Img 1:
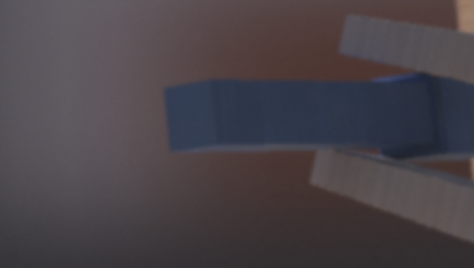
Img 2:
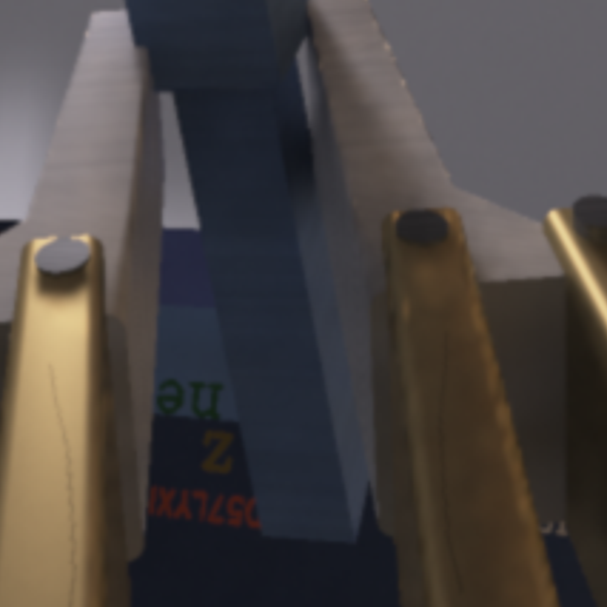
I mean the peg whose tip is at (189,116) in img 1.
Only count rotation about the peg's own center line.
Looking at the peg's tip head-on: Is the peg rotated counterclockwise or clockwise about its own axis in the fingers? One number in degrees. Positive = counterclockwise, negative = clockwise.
18
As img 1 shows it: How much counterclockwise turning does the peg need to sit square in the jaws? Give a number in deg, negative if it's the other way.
-18
